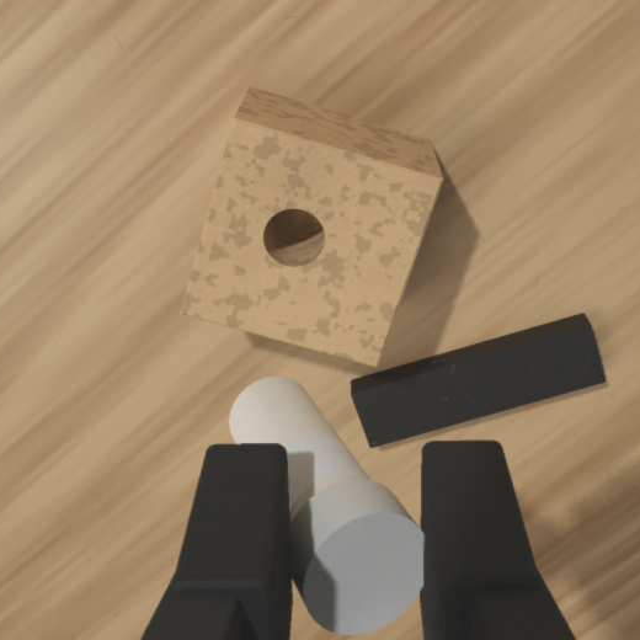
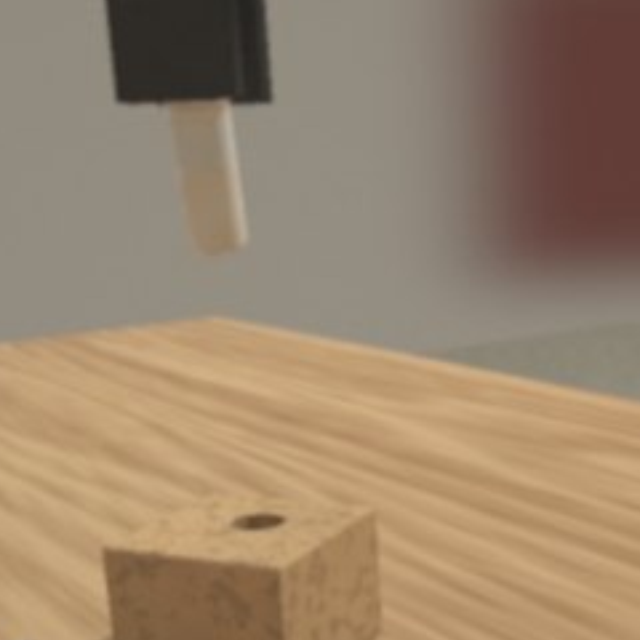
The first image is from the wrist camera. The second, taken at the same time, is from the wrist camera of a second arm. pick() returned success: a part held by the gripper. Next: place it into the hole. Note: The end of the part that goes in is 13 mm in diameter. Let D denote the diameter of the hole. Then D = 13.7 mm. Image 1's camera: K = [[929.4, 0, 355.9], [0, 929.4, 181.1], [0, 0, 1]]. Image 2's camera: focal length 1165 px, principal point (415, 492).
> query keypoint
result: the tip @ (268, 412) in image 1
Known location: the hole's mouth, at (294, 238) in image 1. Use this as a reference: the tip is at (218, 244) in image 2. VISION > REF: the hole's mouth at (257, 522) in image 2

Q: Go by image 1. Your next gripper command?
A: Tilt the part's rear end 20° to the left and 6° away from the viewer, pivoting on its tip. Move the part 4 mm toward the viewer. Then guide it straight in.
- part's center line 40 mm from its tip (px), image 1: (366, 571)
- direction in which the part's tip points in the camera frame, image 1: [-0.36, -0.23, 0.90]
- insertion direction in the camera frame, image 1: [-0.01, -0.29, 0.96]
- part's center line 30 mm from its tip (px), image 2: (198, 113)
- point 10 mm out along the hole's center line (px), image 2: (254, 482)
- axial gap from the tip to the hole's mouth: 66 mm
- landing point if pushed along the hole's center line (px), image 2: (243, 521)
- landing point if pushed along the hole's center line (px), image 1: (293, 253)
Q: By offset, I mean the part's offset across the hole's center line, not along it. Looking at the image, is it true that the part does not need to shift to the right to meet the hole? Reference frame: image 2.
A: No
